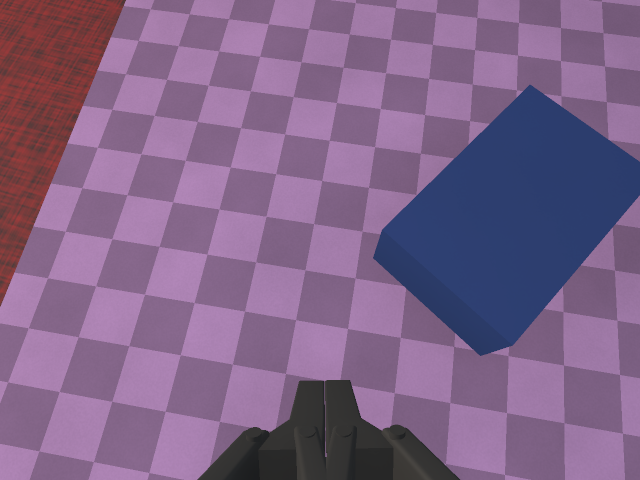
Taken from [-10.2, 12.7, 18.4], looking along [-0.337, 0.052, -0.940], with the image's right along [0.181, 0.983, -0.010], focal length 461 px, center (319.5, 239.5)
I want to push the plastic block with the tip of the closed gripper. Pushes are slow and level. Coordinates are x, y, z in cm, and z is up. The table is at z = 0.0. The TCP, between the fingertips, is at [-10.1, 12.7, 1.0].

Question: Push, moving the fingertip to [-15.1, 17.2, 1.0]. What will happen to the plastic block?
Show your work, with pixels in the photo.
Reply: The push goes from [325, 408] to [413, 255].
In the photo, it goes mostly up.
The center of mass is at [505, 219]. Projected to the push's height, it's at [499, 225].
The push's line passes left of the center of mass.
Pushing up, left of the center of mass, turns it clockwise.
Answer: It slides, and turns clockwise by about 10° (seen from above).

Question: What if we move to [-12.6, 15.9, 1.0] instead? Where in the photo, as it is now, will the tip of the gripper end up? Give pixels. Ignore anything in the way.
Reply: [396, 321]

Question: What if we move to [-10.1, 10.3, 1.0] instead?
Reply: [257, 421]

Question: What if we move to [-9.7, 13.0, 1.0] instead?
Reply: [334, 420]
